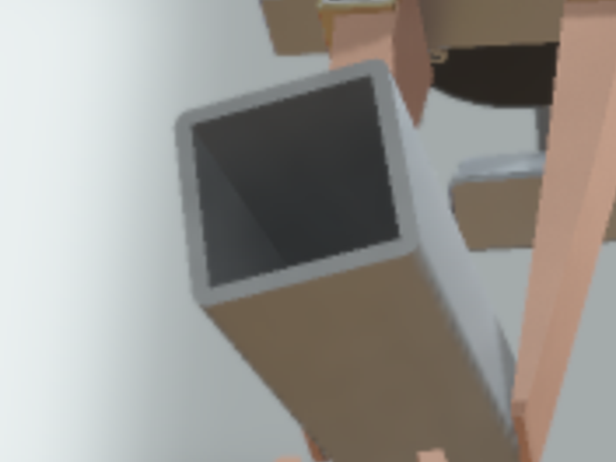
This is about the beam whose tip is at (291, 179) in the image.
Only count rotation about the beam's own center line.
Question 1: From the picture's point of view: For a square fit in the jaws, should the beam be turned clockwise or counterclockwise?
Clockwise
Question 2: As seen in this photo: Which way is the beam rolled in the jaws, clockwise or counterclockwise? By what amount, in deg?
15° counterclockwise
